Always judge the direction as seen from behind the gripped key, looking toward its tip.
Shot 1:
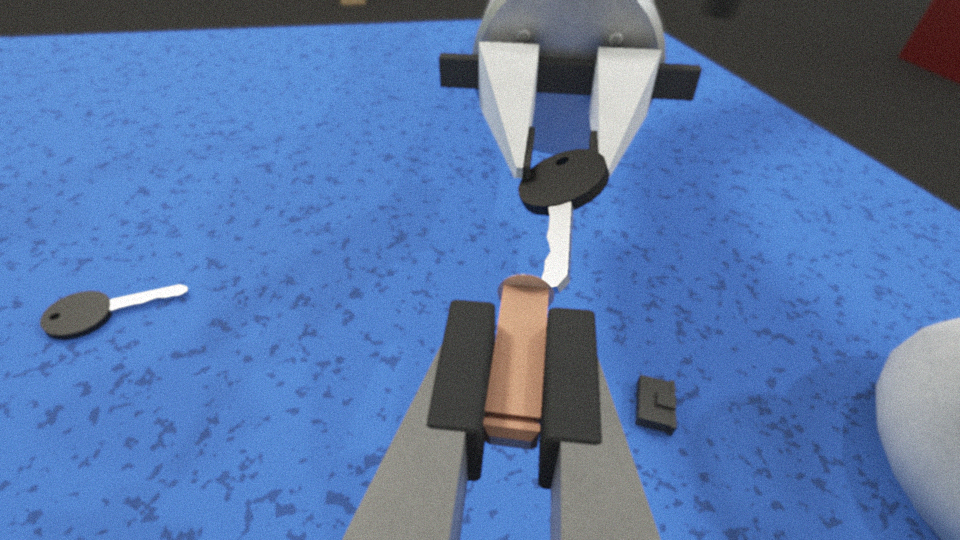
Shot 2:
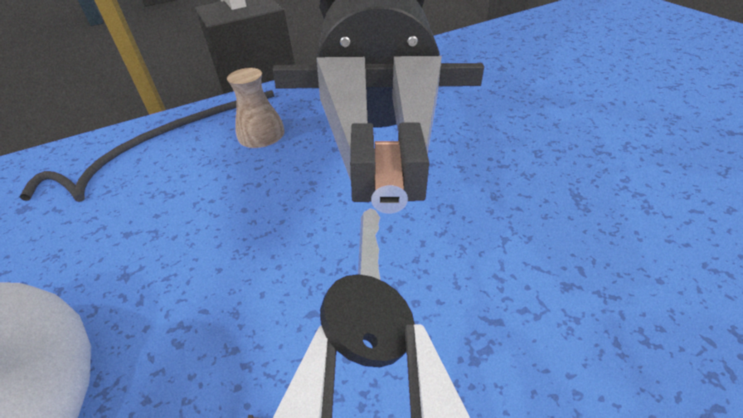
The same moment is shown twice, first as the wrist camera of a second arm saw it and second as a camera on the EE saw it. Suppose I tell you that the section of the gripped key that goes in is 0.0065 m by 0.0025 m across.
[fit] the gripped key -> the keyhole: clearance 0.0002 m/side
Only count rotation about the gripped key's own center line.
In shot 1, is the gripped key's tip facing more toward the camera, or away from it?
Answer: Toward
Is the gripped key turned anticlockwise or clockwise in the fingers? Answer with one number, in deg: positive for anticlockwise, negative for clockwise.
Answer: -23
